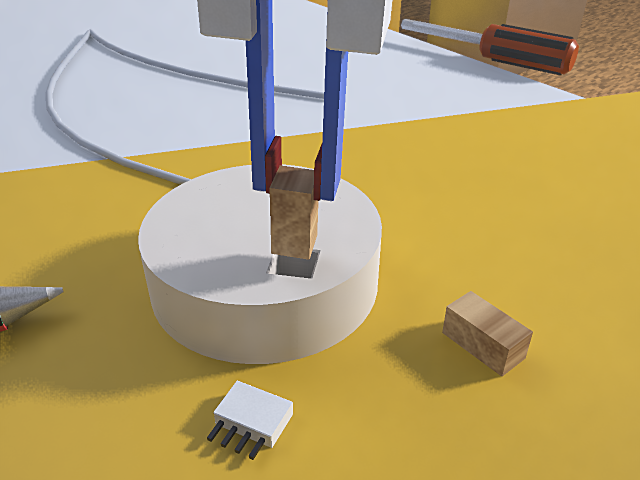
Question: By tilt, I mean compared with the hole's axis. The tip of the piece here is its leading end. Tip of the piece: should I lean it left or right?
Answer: Right.
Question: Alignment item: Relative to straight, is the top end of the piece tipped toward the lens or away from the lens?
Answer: The top end is tipped 3° toward the lens.
